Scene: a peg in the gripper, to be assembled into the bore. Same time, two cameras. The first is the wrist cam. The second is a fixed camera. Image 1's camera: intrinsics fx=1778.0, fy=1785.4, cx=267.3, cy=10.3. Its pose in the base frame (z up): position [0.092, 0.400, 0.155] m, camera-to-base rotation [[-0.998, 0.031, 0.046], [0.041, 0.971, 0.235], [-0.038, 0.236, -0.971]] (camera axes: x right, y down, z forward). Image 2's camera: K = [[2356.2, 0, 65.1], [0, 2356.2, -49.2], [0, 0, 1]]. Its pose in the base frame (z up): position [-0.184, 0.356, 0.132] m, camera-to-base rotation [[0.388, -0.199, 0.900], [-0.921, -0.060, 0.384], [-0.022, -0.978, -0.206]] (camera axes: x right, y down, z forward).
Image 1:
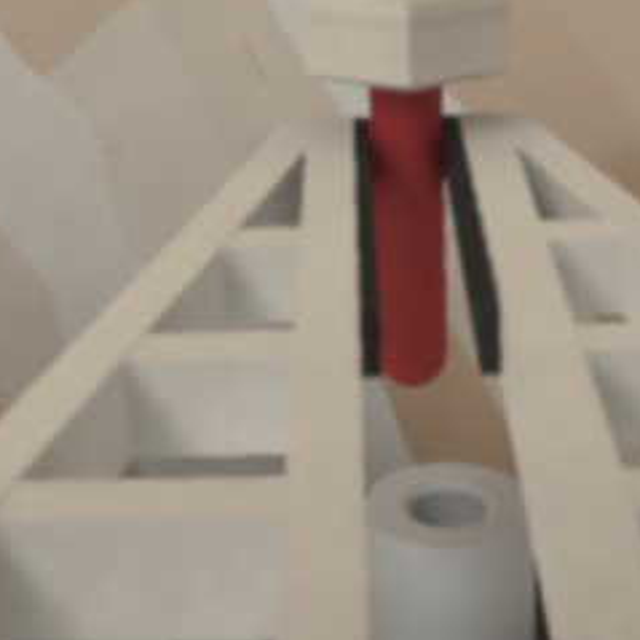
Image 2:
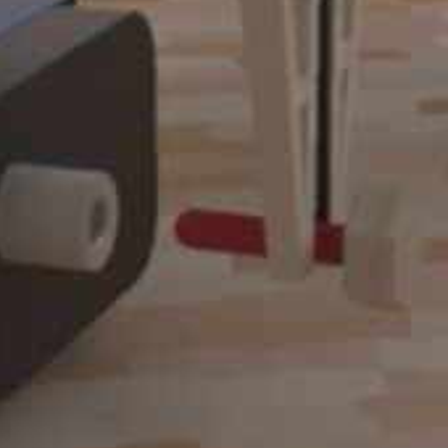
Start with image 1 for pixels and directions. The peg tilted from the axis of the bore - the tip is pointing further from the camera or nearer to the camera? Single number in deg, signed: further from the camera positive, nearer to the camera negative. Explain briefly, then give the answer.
If it were straight, the peg would be seen about 65° from end-on
It's seen about 65° from end-on
Its back end leans 65 - 65 = 0°
So: 0

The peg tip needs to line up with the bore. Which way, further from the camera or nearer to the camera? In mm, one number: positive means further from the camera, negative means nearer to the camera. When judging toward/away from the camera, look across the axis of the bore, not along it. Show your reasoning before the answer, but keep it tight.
Image 1: tip at [412, 382], bore at [448, 503]
Image 2: tip at [175, 226], bore at [99, 221]
Let g be the gap along the axis, d the offset away from image 1's camera, and s the offset to the right in image 1
s ≈ -2.4 mm
In image 1 it looks 8.5 mm out along the axis: 0.87 g + 0.49 d = 8.5
In image 2 it looks -0.4 mm across the axis (down is positive): 0.95 d + 0.3 s = -0.4
Solving: g = 9.6 mm, d = 0.3 mm
So: -0.3

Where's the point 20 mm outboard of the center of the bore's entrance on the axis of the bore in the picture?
[443, 249]

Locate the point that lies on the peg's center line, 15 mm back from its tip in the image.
[408, 188]

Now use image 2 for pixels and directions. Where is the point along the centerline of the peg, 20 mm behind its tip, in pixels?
[324, 243]

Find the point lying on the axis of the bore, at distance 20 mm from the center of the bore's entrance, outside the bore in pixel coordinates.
[246, 238]

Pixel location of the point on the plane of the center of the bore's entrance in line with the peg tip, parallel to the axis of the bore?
[106, 219]

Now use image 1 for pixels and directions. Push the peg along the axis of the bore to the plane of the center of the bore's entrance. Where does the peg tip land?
[415, 501]

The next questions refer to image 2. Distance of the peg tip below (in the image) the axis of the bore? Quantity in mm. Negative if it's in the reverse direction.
-0.4
